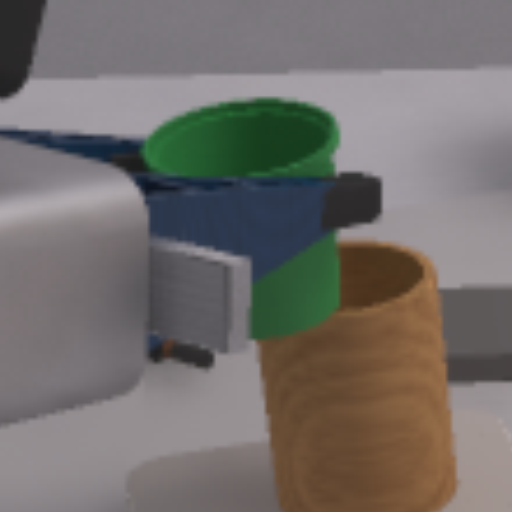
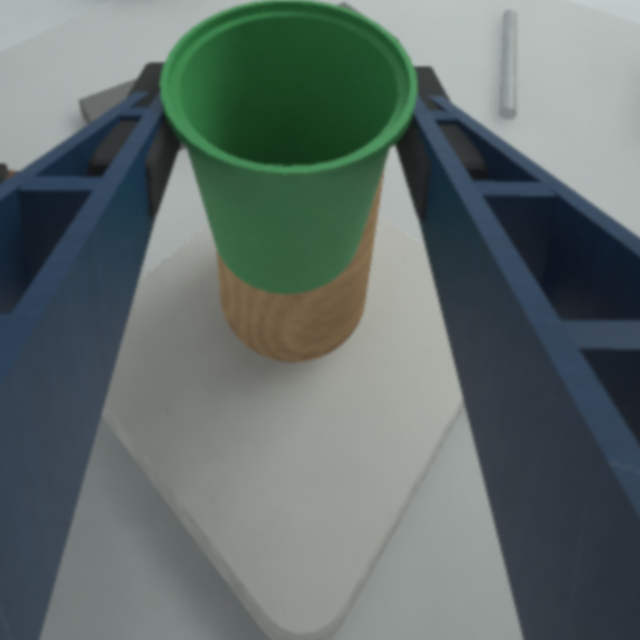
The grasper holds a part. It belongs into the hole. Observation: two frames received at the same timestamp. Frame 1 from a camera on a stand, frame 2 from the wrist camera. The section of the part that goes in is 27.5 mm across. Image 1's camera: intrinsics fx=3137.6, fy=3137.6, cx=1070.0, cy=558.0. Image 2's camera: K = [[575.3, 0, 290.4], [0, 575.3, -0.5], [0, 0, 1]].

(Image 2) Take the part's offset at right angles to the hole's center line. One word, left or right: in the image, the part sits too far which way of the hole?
left

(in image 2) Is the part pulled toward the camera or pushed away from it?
pulled

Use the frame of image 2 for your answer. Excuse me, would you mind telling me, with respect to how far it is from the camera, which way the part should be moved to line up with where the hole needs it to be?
Farther from the camera

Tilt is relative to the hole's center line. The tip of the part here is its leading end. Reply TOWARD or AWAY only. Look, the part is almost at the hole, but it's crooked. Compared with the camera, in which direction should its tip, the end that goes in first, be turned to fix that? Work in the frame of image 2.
TOWARD
